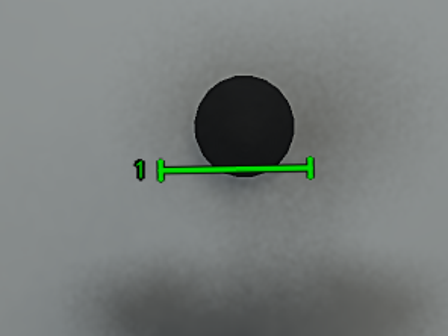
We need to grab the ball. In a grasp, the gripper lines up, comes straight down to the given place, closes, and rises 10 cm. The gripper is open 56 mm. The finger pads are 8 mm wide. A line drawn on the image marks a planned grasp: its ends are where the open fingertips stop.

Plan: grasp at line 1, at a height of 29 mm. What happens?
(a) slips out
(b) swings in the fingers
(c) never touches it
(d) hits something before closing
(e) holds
a
